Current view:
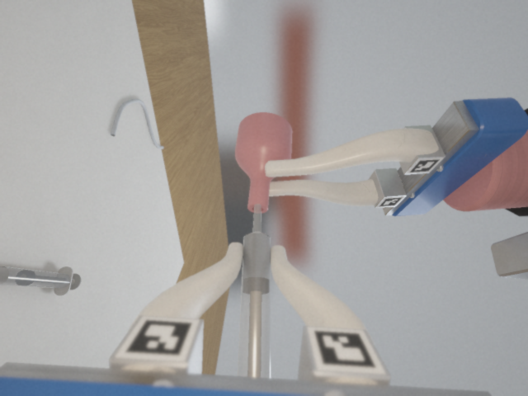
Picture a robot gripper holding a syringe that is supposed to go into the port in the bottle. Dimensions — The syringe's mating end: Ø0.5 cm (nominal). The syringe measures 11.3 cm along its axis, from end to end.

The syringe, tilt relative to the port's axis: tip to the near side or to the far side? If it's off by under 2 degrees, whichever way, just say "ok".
ok

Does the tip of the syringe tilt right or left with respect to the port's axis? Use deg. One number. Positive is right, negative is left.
-3.9

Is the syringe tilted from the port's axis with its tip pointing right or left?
Left

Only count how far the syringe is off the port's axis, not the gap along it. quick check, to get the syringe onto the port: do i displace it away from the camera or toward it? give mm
away from the camera, 5.8 mm

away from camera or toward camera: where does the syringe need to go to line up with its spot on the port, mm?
away from camera, 5.8 mm

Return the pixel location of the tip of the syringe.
[257, 205]

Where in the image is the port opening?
[257, 209]

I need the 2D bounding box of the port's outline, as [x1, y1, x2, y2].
[252, 206, 263, 211]

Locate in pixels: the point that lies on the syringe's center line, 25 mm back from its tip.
[256, 246]

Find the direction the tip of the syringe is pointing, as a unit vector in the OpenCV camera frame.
[0.01, -0.88, 0.48]

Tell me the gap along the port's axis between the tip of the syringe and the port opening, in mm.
0.3

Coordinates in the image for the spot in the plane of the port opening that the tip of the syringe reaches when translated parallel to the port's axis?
[257, 204]

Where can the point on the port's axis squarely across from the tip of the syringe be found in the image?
[257, 209]
